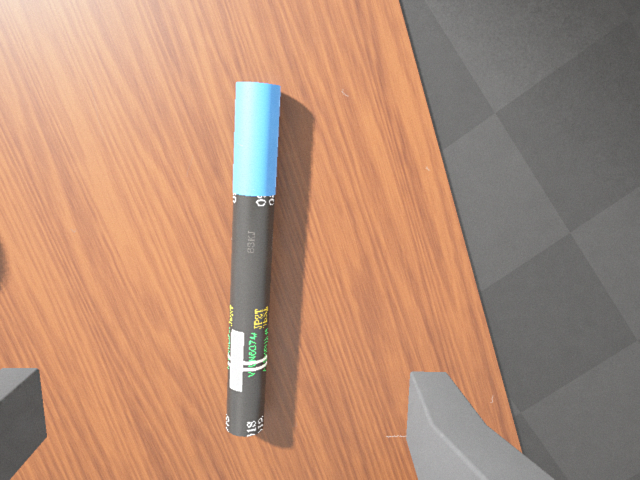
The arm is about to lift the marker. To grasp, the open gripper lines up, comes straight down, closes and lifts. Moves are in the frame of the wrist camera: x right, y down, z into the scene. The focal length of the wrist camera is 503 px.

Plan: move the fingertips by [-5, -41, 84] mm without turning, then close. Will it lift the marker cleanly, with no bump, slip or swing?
No

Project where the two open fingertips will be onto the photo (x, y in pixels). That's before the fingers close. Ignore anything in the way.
[157, 214] and [354, 216]

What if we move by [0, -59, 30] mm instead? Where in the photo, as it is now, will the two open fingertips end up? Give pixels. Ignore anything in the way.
[109, 134] and [387, 138]

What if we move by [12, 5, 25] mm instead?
[150, 390] and [441, 392]

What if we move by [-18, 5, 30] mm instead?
[35, 385] and [316, 387]

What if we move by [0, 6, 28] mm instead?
[105, 389] and [388, 391]

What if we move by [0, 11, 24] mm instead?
[98, 414] and [390, 417]
